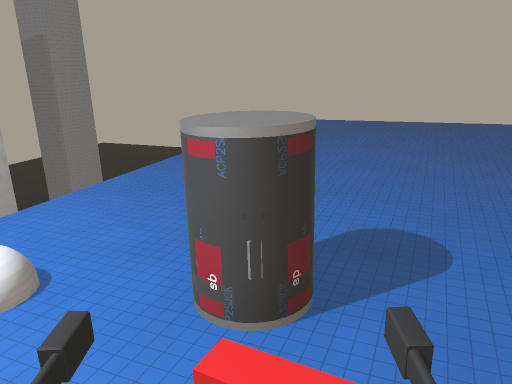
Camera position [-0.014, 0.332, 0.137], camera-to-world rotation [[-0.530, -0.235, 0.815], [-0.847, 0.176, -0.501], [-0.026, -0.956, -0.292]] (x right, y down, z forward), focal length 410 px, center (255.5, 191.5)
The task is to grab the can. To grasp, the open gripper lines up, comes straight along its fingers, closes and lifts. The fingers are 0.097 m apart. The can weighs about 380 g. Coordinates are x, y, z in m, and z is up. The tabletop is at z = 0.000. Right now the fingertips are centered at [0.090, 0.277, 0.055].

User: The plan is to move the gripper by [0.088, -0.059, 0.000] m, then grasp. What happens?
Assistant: It's held firmly, and lifts cleanly.

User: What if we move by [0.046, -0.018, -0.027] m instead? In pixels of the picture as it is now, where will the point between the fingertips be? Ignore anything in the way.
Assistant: [223, 311]

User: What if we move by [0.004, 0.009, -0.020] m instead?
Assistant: [210, 377]

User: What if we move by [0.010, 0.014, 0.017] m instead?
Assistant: [182, 277]

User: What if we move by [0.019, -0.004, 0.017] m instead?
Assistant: [220, 253]

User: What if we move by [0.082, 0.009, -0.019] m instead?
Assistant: [142, 280]
